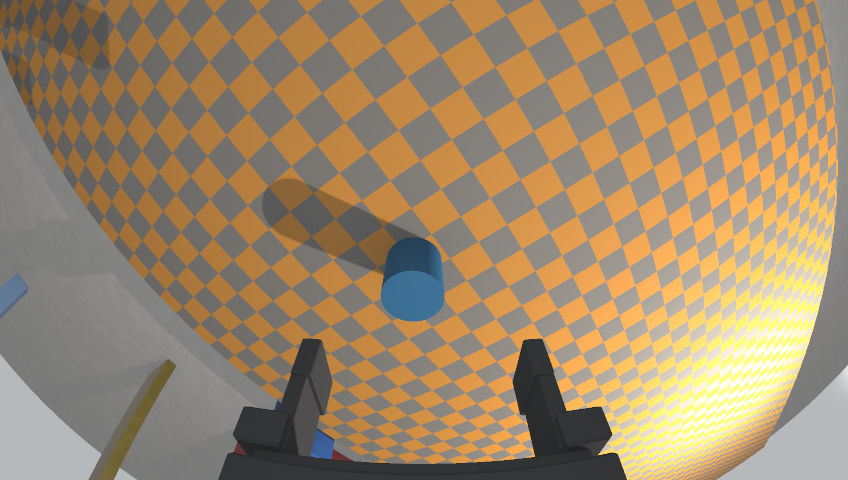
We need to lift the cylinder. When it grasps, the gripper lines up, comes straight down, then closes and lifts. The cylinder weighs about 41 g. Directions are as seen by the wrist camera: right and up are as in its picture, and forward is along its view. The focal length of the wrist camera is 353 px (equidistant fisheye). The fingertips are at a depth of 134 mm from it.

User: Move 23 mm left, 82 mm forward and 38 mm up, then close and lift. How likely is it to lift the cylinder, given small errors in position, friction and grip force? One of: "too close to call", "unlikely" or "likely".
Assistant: too close to call
